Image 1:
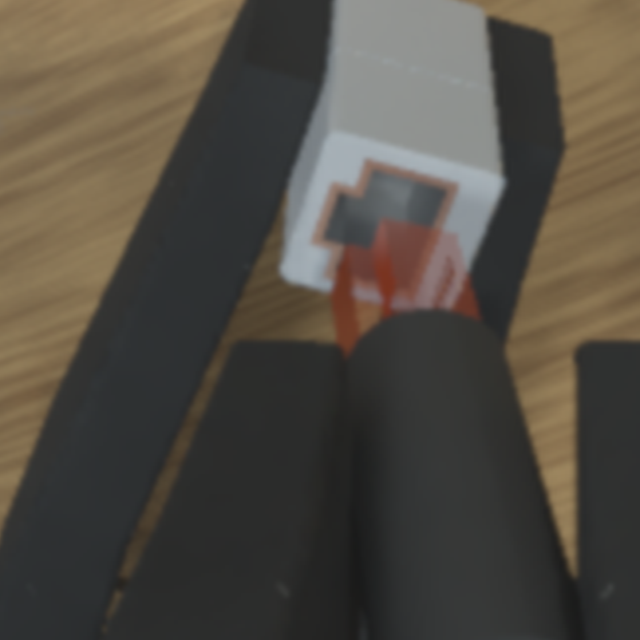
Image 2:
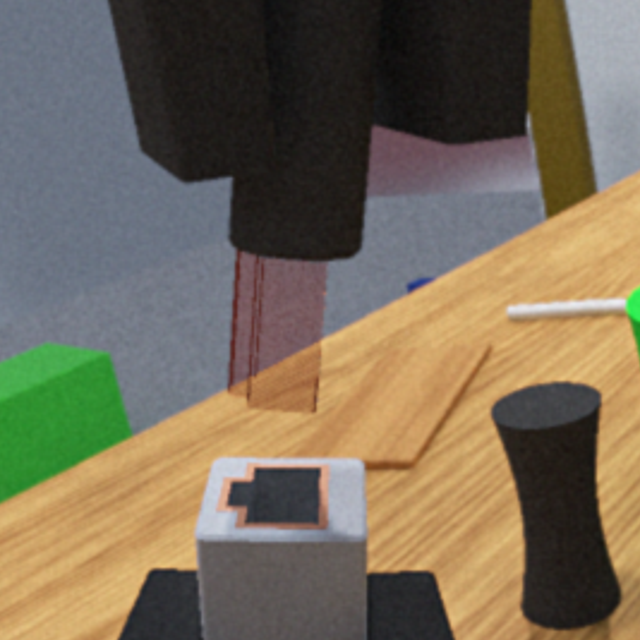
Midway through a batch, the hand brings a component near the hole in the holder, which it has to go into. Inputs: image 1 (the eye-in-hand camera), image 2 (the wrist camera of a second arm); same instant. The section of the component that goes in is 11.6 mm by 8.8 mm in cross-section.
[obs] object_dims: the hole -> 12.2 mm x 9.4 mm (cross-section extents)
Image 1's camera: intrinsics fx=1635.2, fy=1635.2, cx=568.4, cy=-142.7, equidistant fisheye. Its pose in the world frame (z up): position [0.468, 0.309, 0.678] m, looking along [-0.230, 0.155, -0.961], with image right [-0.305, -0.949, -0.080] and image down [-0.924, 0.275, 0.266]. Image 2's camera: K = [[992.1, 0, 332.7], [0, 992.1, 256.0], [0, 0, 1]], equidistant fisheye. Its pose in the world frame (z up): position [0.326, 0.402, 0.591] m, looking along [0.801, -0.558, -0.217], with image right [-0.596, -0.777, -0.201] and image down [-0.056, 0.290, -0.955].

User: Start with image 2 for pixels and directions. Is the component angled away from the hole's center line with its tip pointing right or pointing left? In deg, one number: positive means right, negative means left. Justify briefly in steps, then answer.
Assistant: Tip at [284, 393]
30 mm back along its center line: [306, 93]
If it were straight, that would be at [279, 93]
The difference has a component of 27.9 px right
At about 10.59 px/mm, that's 27.9 / 10.59 = 2.6 mm
Its tail end leans asin(2.6 / 30) = 5° that way, so its tip points left
Answer: -5

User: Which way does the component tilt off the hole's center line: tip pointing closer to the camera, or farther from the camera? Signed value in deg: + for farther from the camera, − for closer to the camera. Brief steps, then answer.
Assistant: If it were straight, the component would be seen about 67° from end-on
It's seen about 72° from end-on
Its tail end leans 72 - 67 = 5° farther from the camera, so its tip points closer to the camera
Answer: -5

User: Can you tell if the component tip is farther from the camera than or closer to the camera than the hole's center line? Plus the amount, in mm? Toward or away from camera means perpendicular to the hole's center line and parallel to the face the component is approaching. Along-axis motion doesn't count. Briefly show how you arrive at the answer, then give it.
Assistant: Image 2: tip at [284, 393], hole at [284, 494]
Image 1: tip at [399, 279], hole at [390, 231]
Let g be the gap along the axis, d the offset away from image 2's camera, and s the offset to the right in image 2
s ≈ 0.2 mm
In image 2 it looks 10.2 mm out along the axis: 0.88 g + 0.48 d = 10.2
In image 1 it looks 4.2 mm out along the axis: 0.57 g - 0.8 d + 0.19 s = 4.2
Solving: g = 10.4 mm, d = 2.2 mm
Answer: Farther, 2.2 mm
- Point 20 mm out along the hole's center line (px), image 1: [390, 368]
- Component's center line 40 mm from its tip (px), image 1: [468, 600]
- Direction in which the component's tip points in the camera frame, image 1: [-0.20, -0.31, 0.93]
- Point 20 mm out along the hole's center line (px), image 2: [280, 310]
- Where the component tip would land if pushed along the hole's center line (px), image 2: [286, 484]
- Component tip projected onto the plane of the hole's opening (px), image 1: [398, 212]

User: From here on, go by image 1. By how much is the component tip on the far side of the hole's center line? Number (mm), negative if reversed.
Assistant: -2.1

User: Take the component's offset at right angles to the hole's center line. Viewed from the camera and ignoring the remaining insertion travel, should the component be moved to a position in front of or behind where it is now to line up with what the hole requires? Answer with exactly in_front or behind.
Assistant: behind
